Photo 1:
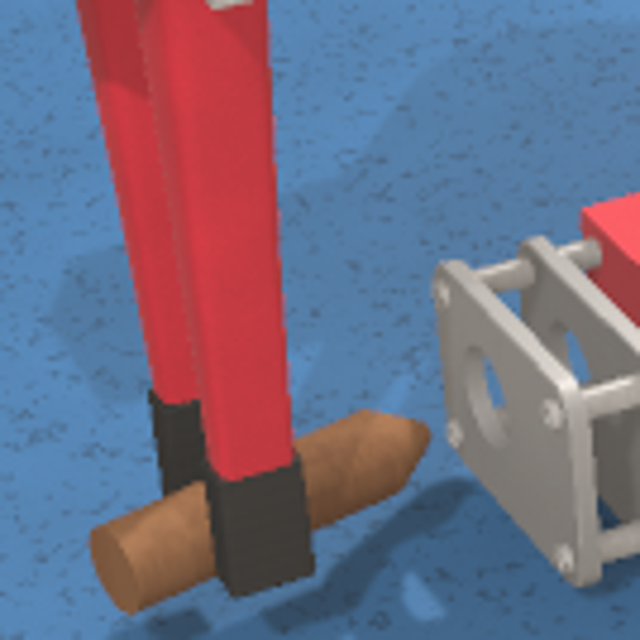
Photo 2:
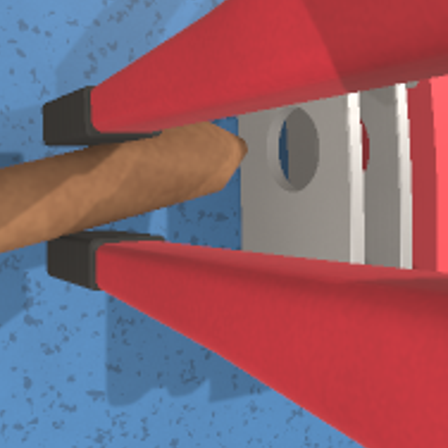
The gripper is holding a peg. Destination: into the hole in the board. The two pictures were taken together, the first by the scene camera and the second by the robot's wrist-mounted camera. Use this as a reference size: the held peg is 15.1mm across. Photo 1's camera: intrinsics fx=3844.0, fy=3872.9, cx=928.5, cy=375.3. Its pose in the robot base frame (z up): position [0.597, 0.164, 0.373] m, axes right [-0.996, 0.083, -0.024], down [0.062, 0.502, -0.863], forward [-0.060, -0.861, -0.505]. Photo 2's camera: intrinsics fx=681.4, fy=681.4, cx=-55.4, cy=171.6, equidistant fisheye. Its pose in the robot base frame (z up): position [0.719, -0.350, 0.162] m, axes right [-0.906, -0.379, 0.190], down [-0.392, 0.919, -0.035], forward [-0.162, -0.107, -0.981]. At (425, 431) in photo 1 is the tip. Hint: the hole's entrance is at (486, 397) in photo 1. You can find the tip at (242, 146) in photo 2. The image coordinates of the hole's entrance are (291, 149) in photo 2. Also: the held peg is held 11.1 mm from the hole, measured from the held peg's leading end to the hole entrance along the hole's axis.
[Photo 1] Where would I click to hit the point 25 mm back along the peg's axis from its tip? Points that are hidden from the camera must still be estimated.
(299, 488)
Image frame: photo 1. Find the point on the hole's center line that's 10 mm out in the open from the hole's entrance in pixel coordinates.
(431, 413)
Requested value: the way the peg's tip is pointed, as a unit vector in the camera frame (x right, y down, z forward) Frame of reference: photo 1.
[0.75, -0.36, 0.55]
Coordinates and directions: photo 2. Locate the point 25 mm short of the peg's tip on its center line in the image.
(142, 173)
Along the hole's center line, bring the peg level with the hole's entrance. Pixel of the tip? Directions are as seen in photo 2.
(281, 146)
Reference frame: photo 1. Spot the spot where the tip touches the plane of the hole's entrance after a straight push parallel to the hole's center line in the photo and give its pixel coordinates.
(486, 413)
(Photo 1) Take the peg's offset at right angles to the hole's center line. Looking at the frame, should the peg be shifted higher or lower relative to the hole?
Higher
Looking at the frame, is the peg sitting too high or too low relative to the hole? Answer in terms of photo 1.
Too low
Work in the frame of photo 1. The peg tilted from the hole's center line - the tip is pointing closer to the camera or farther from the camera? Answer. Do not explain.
Farther
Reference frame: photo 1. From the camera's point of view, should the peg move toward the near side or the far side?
Toward the near side.
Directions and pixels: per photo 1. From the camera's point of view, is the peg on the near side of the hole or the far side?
The far side.
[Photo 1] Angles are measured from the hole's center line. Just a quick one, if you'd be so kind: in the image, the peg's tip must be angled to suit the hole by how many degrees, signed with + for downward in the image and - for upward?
+7°
